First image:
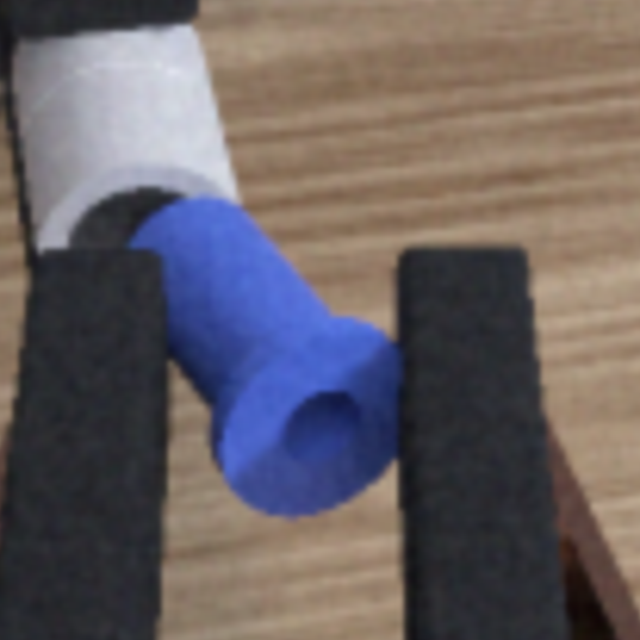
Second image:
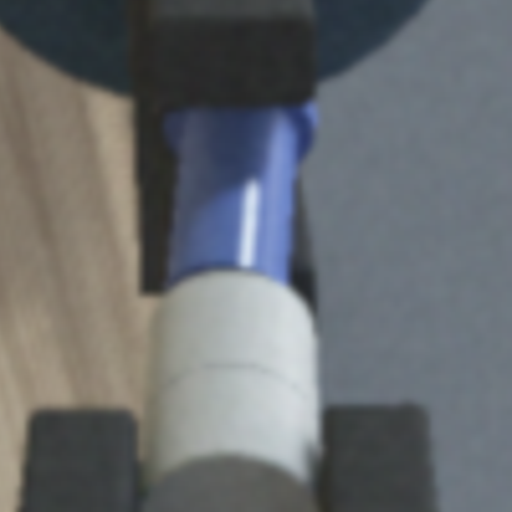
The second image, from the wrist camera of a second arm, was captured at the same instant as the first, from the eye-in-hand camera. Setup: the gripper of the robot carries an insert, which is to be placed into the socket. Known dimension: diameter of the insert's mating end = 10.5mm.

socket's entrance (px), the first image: (142, 248)
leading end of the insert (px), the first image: (190, 261)
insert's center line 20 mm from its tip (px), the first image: (309, 411)
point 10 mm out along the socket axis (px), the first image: (159, 336)
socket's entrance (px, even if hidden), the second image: (230, 338)
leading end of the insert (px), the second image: (225, 299)
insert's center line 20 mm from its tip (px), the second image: (240, 130)
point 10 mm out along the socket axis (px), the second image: (230, 272)
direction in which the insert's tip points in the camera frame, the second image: [-0.04, 0.81, -0.58]
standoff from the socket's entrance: 1.6 mm
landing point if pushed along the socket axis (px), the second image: (225, 310)
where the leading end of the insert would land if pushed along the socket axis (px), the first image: (187, 247)

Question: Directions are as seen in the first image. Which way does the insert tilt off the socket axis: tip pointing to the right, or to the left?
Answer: left

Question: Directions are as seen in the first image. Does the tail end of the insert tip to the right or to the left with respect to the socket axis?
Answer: right

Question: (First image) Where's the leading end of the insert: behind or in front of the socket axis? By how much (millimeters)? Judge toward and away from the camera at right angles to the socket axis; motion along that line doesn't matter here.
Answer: behind, 0.7 mm

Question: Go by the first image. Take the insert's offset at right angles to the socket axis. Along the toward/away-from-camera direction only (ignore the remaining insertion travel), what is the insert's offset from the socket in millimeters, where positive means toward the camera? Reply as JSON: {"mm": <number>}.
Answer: {"mm": -0.7}

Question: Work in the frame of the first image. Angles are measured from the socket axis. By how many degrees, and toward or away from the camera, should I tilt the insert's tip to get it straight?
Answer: 2 degrees, toward the camera.

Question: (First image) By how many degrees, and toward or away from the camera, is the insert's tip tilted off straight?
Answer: 2 degrees, away from the camera.

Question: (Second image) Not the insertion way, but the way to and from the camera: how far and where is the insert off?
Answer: 3.2 mm too close to the camera

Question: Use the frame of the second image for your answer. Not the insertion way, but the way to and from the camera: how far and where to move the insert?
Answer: 3.2 mm farther from the camera
